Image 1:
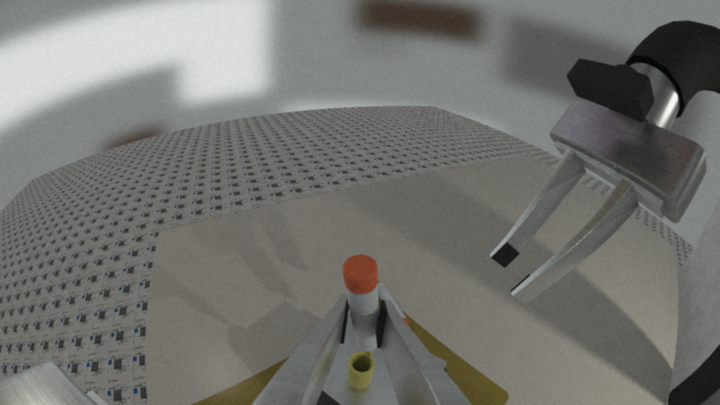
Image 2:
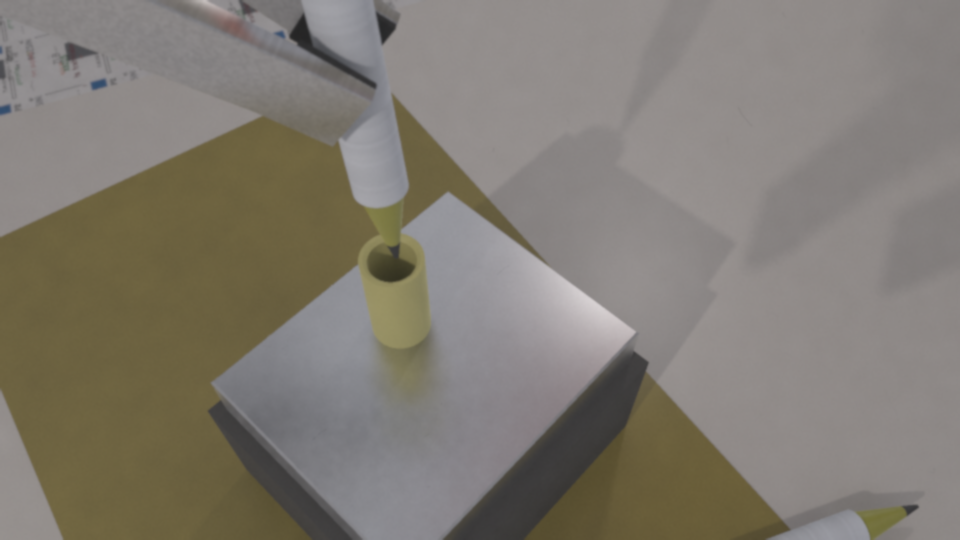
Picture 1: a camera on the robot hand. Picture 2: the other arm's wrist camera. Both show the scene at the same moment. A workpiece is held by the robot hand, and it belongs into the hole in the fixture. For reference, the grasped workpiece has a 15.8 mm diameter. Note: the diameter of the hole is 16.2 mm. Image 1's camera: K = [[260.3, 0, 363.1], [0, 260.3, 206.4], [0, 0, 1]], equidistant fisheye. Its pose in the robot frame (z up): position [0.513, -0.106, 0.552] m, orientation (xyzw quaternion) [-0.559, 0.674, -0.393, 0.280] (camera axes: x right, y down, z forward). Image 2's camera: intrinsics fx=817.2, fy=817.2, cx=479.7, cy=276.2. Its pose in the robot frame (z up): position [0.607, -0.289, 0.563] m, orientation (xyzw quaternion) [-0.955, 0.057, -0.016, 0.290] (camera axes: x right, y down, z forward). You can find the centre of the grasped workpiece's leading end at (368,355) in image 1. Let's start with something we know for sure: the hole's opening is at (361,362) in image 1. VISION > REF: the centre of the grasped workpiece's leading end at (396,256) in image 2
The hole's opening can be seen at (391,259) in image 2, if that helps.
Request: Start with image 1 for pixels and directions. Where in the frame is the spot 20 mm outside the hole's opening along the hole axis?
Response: (363,352)
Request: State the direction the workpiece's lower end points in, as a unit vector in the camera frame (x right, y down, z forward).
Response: [0.05, 0.79, 0.60]
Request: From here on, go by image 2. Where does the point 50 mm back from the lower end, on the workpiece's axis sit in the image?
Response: (367,128)
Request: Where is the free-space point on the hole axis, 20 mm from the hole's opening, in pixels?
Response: (385,220)
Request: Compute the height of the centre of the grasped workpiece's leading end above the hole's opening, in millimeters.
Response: 8.7 mm
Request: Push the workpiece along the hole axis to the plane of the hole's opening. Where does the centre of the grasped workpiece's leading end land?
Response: (398,272)
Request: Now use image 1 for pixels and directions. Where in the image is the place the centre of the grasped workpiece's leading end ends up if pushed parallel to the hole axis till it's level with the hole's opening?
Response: (367,359)
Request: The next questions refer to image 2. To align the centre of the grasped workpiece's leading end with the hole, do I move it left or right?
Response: left
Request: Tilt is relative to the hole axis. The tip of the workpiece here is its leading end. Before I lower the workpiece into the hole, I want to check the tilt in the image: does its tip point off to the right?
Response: Yes
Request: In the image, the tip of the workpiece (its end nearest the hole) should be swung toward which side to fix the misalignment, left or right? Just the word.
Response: left
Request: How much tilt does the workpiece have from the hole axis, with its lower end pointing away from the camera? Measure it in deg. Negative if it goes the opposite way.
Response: -8
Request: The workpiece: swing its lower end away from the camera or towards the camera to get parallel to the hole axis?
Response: away
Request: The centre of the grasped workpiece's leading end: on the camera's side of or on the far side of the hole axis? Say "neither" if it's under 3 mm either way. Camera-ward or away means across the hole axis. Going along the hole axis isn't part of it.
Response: camera's side
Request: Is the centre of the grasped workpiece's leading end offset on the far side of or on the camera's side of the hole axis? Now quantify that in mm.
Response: camera's side, 5.6 mm
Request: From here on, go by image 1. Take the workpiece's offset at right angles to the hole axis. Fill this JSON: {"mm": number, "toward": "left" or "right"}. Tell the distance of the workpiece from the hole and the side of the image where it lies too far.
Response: {"mm": 4.4, "toward": "right"}
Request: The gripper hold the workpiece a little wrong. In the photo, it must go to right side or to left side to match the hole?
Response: Left side
